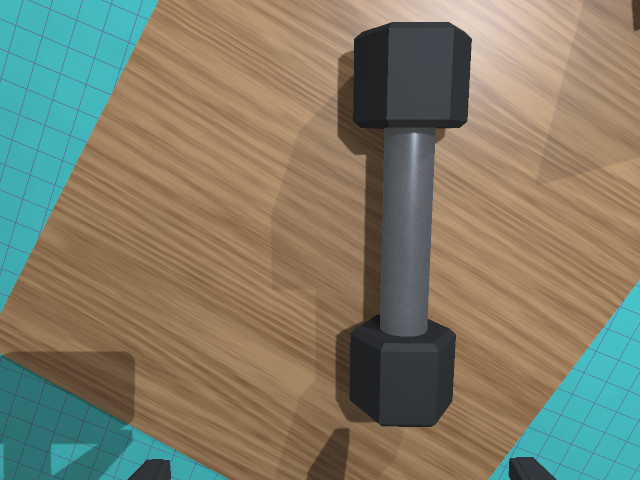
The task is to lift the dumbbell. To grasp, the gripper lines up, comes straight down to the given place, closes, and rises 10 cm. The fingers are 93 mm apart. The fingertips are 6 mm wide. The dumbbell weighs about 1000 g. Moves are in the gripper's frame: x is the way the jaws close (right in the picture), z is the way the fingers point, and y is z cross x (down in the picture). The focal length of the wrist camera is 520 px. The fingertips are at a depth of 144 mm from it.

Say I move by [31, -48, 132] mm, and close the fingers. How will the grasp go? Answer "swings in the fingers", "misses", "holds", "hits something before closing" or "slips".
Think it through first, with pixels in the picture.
Open fingertips: [302, 221] and [487, 218]
Their height above the table: 15 mm
Way in: clear.
The fingers overlap it by 20 mm from their tips.
Width at the pads: 24 mm
Once gripped, the pads press on it head-on.
Weight: about 1000 g
Center of mass: [406, 231], 5 mm horizontally from the middle of where it's gripped
The pads can hold that.
Answer: holds
